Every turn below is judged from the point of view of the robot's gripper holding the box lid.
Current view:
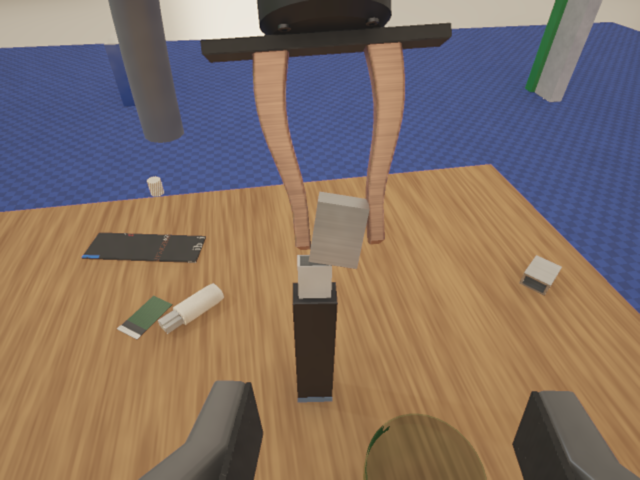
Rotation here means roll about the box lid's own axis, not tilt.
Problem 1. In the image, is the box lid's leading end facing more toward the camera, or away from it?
away
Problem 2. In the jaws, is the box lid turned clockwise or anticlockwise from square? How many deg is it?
7 degrees clockwise
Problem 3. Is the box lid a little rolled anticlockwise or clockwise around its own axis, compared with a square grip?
clockwise
